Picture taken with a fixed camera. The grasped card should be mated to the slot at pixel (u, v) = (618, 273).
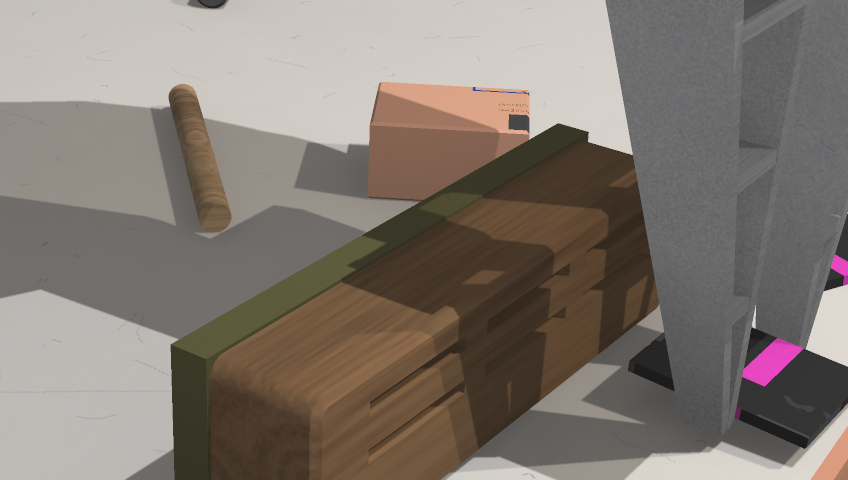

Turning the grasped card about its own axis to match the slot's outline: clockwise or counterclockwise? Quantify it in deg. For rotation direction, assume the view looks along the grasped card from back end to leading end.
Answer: 1° clockwise
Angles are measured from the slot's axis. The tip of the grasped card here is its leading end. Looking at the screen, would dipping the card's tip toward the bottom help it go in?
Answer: Yes
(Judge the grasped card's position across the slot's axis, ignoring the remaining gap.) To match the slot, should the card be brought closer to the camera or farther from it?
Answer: Closer
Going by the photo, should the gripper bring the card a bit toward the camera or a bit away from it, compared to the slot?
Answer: A bit toward the camera, 3 mm.
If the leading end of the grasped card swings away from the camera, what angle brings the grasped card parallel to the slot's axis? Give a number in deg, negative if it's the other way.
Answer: +2
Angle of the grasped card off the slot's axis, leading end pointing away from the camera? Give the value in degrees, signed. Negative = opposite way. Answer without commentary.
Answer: -2
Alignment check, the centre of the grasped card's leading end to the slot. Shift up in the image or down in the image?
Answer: up
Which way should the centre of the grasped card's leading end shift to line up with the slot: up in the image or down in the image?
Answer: up
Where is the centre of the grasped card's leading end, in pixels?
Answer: (662, 336)
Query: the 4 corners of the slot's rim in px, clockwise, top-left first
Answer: (583, 293), (652, 242), (651, 255), (581, 306)
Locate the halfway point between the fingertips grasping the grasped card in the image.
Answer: (744, 386)
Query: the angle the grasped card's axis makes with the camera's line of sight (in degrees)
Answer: 71
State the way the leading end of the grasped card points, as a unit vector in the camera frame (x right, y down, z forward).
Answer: [-0.81, -0.35, 0.47]
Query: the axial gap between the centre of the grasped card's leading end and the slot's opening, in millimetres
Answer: 10
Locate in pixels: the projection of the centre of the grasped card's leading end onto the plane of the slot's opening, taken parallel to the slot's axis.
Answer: (609, 318)
